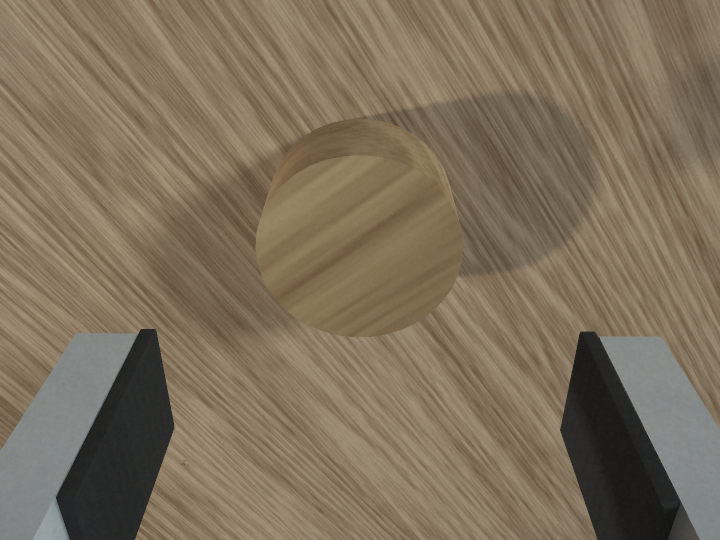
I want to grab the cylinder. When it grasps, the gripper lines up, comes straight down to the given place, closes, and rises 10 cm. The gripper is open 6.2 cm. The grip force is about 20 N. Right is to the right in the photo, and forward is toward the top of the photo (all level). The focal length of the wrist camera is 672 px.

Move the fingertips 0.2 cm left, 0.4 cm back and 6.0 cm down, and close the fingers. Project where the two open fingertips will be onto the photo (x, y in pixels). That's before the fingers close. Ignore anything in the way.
(227, 228) and (492, 229)

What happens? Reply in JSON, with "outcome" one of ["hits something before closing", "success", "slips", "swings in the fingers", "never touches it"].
{"outcome": "success"}
